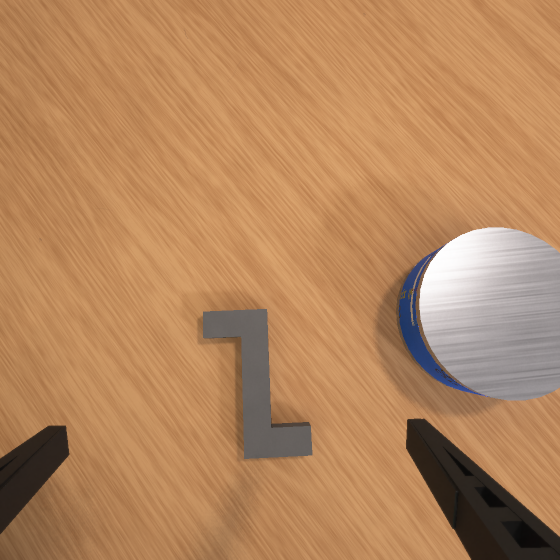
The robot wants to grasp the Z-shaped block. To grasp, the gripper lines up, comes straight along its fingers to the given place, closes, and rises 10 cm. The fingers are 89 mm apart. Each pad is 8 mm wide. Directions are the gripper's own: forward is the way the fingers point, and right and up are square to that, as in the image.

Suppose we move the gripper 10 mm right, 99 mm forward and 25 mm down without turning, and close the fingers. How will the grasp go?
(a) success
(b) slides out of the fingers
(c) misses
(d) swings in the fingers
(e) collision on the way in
a

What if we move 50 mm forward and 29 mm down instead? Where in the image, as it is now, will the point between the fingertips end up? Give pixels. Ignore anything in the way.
(252, 429)

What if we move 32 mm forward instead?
(247, 382)

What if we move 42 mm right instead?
(395, 433)

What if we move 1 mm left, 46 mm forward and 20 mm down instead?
(249, 415)
